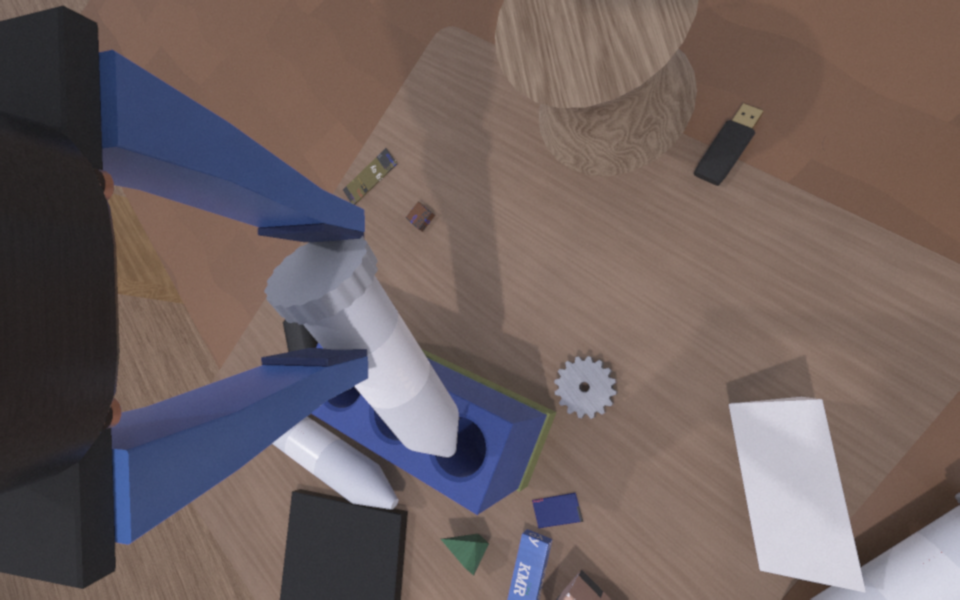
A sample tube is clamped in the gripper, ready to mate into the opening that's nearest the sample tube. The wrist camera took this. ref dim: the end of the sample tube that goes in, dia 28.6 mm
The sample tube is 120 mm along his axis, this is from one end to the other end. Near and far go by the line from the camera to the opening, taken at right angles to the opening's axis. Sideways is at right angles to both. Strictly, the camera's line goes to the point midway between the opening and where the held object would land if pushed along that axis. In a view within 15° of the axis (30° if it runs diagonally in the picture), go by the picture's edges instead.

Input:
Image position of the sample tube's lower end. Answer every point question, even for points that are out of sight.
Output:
(448, 450)

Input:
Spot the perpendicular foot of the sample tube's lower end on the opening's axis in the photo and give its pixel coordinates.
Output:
(451, 449)

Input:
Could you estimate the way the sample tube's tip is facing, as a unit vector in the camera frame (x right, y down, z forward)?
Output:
[0.31, 0.69, 0.65]

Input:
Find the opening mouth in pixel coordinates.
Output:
(457, 447)

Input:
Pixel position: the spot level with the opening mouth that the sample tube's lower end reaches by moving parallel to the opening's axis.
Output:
(455, 448)

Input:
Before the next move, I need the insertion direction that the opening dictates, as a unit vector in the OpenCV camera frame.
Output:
[0.39, 0.15, 0.91]

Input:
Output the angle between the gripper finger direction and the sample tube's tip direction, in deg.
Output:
45.7

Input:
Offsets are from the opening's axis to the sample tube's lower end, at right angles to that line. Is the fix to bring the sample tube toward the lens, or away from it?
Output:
Toward the lens, 1.3 mm.

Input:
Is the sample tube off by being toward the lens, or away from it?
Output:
Away from the lens, 1.3 mm.

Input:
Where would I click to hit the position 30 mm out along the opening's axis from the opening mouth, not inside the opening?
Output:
(428, 455)

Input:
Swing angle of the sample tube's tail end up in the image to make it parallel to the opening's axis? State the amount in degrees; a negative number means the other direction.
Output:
-33.1

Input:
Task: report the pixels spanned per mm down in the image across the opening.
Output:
2.1
